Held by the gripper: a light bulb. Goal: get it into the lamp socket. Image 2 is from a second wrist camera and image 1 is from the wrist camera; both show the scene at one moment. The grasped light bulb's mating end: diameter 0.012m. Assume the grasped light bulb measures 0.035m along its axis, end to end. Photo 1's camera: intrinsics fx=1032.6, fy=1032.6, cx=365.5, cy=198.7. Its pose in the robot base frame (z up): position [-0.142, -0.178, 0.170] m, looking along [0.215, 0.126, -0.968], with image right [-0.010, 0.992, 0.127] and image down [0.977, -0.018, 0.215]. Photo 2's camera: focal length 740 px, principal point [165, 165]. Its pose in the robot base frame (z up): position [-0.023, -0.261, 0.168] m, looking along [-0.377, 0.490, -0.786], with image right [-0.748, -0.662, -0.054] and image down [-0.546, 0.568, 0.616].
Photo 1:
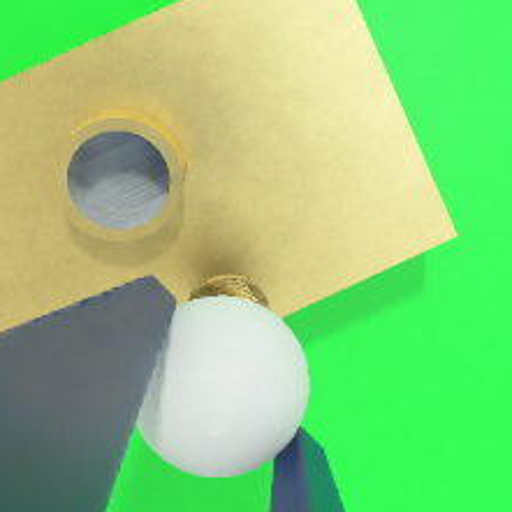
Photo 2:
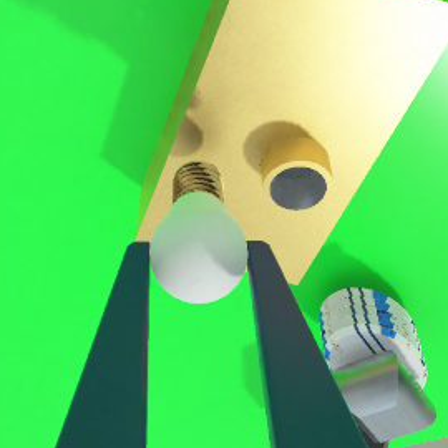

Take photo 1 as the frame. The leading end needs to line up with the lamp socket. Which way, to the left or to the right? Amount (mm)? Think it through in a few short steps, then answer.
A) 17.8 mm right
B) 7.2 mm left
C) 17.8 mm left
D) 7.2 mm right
Leading end at [228, 313], lamp socket at [118, 180]
Gap along the axis ≈ 0.4 mm
Pushed straight in, it lands at [228, 313]
Its miss has a component of 134.0 px to the right
Scale that way ≈ 7.52 px/mm
Offset = 134.0 / 7.52 = 17.8 mm
So: C
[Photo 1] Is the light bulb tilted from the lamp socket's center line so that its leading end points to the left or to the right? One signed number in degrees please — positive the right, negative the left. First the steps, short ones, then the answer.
Leading end at [228, 313]
30 mm back along its center line: [218, 403]
If it were straight, that would be at [227, 402]
The difference has a component of 9.4 px to the left
At about 9.17 px/mm, that's 9.4 / 9.17 = 1.0 mm
Its rear end leans asin(1.0 / 30) = 2° that way, so its leading end points to the right
So: 2
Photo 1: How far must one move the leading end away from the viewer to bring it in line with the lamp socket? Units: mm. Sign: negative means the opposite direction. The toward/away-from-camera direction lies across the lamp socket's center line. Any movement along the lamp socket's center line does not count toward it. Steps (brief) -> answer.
Photo 1: leading end at [228, 313], lamp socket at [118, 180]
Photo 2: leading end at [198, 179], lamp socket at [297, 189]
Let g be the gap along the axis, d the offset away from photo 1's camera, and s the offset to the right in photo 1
s ≈ 17.8 mm
In photo 1 it looks 9.5 mm out along the axis: 0.22 g + 0.93 d - 0.28 s = 9.5
In photo 2 it looks -5.0 mm out along the axis: 0.65 g - 0.7 d + 0.31 s = -5.0
Solving: g = 0.5 mm, d = 15.5 mm
So: -15.5
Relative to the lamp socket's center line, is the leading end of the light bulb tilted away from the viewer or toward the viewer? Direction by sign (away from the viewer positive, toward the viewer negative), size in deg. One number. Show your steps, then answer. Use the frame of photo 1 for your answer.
Leading end at [228, 313]
30 mm back along its center line: [218, 403]
If it were straight, that would be at [227, 402]
The difference has a component of 2.7 px away from the viewer
At about 8.62 px/mm, that's 2.7 / 8.62 = 0.3 mm
Its rear end leans asin(0.3 / 30) = 1° that way, so its leading end points toward the viewer
So: -1
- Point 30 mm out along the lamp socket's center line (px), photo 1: [88, 237]
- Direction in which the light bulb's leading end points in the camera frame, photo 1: [-0.09, -0.22, 0.97]
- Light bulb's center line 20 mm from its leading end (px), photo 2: [198, 237]
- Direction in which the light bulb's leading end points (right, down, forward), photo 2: [0.03, -0.59, 0.80]
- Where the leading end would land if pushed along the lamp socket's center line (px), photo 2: [198, 179]
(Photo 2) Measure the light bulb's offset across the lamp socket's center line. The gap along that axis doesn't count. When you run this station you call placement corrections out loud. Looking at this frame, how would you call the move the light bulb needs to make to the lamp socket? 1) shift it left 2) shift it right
2
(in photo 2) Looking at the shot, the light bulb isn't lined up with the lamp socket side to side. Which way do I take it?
Right
